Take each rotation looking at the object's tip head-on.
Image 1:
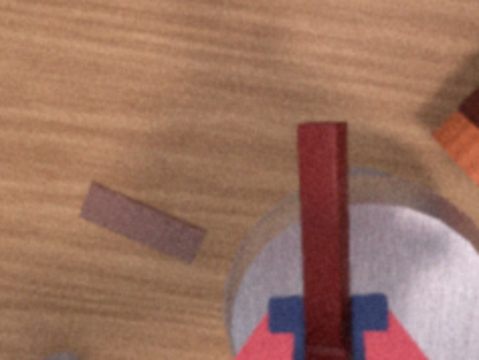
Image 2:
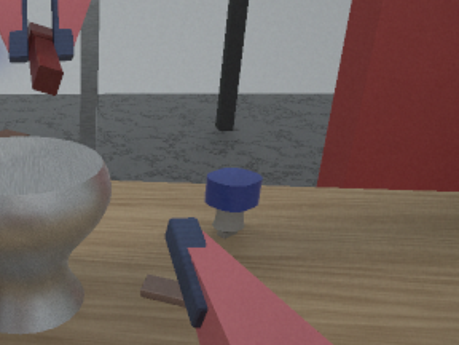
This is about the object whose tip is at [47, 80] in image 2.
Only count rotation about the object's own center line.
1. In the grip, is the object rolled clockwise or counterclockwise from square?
clockwise

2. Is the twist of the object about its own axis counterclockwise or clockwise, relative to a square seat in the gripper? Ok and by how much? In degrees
18.7° clockwise
